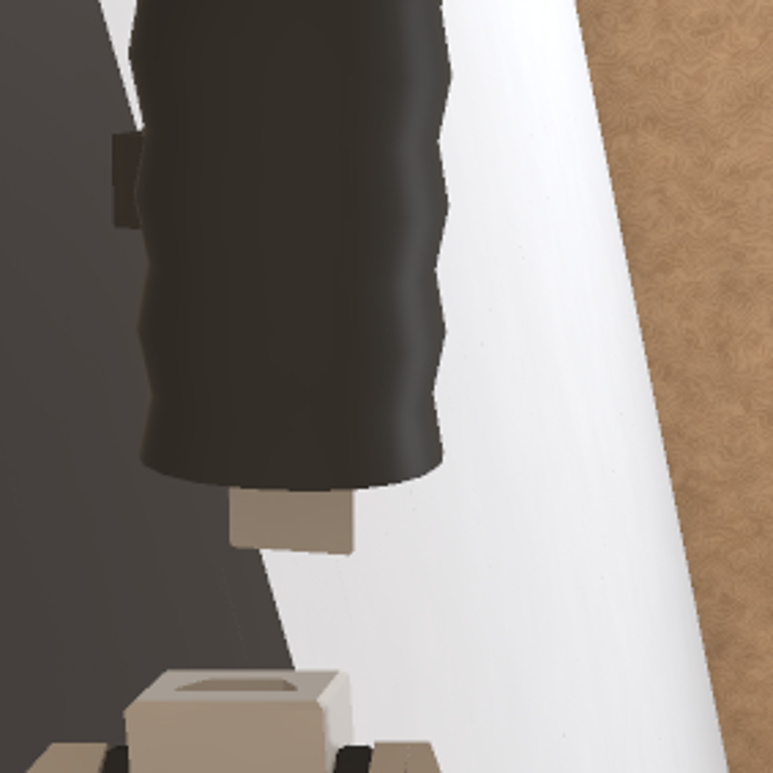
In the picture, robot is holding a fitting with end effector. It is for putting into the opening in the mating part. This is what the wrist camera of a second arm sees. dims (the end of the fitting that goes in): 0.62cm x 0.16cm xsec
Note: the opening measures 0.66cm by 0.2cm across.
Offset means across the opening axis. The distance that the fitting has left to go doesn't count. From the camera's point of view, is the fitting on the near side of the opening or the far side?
The near side.
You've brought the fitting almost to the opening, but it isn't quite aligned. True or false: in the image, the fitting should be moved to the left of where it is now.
True
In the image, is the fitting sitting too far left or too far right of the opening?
Right
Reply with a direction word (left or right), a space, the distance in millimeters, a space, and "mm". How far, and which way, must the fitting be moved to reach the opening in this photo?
left 3.3 mm
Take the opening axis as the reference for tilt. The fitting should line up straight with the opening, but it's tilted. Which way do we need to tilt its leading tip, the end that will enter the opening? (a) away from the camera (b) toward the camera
b
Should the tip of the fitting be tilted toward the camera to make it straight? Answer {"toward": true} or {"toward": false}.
{"toward": true}
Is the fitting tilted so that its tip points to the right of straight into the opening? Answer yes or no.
no
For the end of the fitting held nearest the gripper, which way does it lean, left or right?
right
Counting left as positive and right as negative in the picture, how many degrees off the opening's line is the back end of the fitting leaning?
-4°
